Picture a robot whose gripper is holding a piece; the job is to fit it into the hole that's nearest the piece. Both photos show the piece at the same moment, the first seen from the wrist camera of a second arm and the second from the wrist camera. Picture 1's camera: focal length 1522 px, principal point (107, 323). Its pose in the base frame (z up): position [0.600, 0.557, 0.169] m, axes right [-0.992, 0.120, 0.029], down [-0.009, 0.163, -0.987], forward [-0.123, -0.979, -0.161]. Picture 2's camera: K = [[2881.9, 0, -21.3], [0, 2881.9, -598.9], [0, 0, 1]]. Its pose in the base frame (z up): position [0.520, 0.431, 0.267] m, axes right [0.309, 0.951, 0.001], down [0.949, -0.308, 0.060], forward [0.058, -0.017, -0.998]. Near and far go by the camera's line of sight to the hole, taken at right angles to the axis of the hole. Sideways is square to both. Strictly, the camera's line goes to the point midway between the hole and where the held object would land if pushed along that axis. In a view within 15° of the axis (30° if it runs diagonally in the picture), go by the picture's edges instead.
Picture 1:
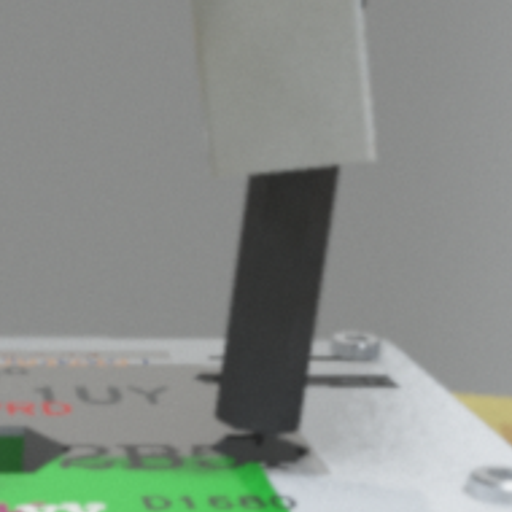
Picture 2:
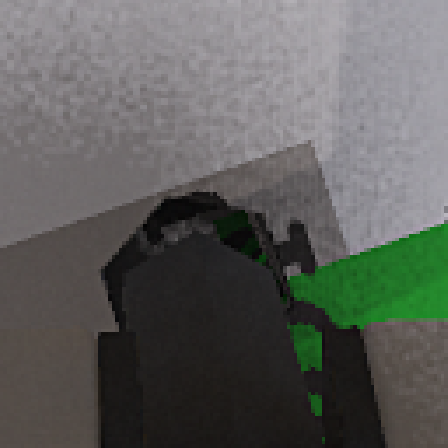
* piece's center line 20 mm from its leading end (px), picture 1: (288, 206)

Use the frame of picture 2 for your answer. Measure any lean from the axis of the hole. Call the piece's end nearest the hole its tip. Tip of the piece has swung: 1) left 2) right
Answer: 2

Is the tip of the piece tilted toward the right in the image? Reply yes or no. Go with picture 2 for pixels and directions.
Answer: yes
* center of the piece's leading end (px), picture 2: (199, 313)
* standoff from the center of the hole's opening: 1.9 mm

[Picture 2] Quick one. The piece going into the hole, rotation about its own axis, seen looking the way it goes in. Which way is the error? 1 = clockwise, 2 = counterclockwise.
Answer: 1

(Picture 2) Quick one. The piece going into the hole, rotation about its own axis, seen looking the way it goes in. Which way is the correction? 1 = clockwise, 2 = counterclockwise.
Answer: 2
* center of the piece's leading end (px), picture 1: (256, 426)
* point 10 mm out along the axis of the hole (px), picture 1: (267, 341)
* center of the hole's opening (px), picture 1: (260, 448)
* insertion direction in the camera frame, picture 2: [-0.08, -0.03, 1.00]
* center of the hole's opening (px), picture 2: (198, 289)
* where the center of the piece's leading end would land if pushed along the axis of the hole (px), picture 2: (193, 299)

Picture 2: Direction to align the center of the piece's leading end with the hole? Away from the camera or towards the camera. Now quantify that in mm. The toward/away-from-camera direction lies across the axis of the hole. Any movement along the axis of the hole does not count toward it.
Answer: towards, 0.3 mm
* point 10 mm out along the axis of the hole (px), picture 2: (234, 368)
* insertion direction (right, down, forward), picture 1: [-0.04, 0.97, 0.24]
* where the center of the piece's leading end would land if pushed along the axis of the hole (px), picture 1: (254, 446)

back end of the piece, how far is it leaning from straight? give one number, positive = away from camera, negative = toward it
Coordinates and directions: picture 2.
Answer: -6°

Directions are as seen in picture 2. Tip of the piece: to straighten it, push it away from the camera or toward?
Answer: Toward
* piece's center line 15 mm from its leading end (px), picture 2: (218, 417)
